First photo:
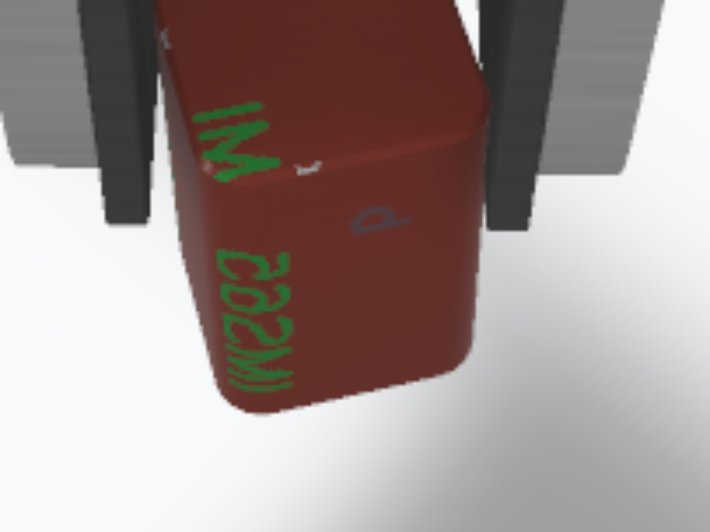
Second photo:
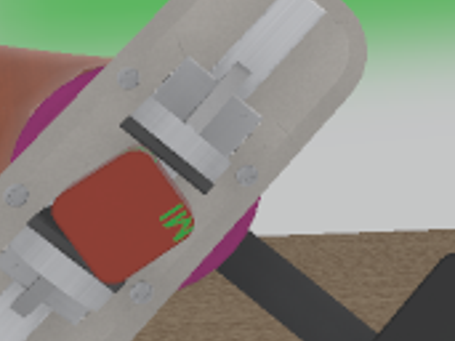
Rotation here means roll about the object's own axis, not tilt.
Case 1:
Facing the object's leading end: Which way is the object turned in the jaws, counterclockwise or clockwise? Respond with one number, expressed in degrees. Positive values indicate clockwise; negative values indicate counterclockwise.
15
